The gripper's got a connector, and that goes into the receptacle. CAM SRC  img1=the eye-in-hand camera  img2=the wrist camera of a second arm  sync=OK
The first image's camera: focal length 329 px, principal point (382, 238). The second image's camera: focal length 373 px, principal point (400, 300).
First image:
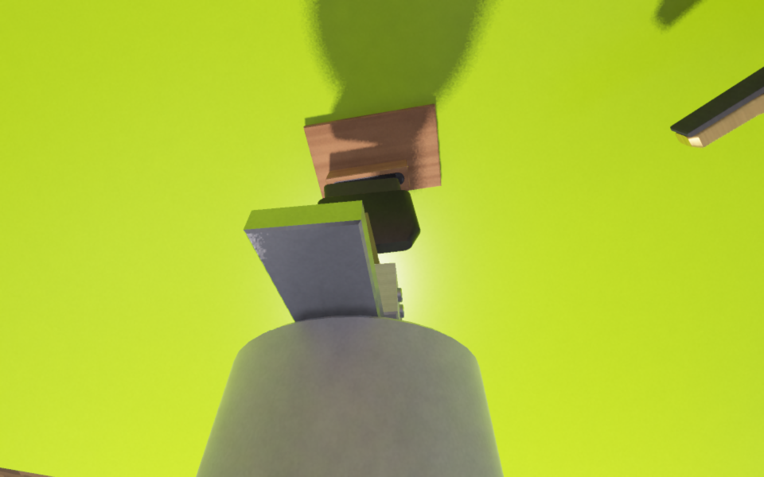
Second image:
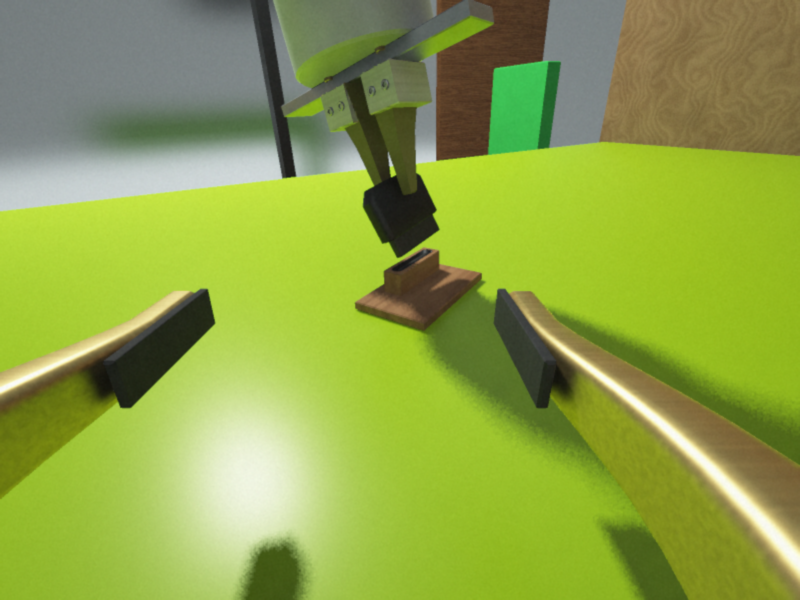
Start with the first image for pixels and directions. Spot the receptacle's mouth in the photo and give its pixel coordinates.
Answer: (368, 183)

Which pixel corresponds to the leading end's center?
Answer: (361, 184)

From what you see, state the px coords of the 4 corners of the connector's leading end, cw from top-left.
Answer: (324, 184), (398, 177), (397, 185), (325, 192)

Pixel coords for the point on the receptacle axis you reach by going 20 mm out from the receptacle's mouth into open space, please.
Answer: (365, 199)

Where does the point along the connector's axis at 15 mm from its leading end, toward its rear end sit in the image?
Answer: (366, 209)

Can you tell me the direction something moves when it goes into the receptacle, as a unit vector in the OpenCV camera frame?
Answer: [0.01, -0.49, 0.87]

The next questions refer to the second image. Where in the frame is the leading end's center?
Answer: (419, 243)

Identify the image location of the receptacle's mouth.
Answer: (413, 259)

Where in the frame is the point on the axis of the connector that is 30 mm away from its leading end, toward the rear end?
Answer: (393, 191)

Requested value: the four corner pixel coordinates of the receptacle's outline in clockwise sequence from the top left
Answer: (390, 269), (424, 249), (433, 250), (399, 271)

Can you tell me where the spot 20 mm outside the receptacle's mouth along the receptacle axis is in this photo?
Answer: (412, 223)

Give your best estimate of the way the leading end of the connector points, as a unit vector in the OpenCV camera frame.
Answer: [0.46, 0.85, 0.26]

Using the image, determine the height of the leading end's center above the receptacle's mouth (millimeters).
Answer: 9.3 mm

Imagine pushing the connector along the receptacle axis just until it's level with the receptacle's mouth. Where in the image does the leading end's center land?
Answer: (419, 259)

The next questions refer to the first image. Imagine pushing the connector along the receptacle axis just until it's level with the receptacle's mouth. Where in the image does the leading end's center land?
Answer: (363, 177)

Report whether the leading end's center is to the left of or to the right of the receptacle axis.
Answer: Left

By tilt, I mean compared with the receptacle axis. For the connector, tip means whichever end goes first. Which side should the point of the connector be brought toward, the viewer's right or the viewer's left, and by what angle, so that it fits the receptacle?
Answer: The viewer's right, 14°

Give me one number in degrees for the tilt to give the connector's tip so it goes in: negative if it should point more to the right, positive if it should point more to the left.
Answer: -14°

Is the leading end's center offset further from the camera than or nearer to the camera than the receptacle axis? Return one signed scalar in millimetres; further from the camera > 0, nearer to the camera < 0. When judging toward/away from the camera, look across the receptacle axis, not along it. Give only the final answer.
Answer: -2.3

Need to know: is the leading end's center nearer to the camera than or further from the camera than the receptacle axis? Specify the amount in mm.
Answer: Nearer, 2.3 mm

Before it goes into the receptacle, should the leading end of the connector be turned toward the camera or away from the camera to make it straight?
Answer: away

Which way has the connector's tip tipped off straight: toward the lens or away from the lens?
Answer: Toward the lens, by 23°.

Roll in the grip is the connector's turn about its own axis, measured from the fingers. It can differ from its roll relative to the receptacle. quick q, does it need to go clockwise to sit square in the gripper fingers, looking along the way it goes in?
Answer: no

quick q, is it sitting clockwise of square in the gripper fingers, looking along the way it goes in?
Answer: yes

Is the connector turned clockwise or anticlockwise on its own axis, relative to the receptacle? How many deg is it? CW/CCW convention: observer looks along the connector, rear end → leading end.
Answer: Clockwise, 9°

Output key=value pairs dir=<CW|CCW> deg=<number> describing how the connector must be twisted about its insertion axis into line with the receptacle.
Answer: dir=CCW deg=9

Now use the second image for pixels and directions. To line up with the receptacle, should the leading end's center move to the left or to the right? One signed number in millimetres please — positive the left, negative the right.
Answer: 3.6

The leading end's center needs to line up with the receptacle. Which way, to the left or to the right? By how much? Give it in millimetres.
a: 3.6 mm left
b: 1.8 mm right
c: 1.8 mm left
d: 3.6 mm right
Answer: a

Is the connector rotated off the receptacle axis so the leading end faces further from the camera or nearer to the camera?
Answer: Nearer
